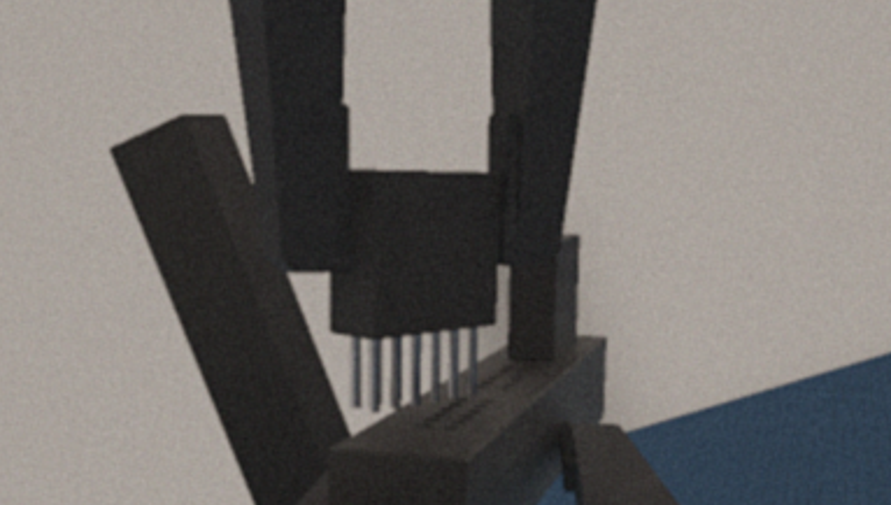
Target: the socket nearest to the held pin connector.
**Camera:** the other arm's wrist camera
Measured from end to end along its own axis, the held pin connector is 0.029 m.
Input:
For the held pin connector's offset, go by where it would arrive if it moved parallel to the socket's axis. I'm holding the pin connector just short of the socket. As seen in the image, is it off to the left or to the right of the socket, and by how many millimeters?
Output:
To the left, 5.3 mm
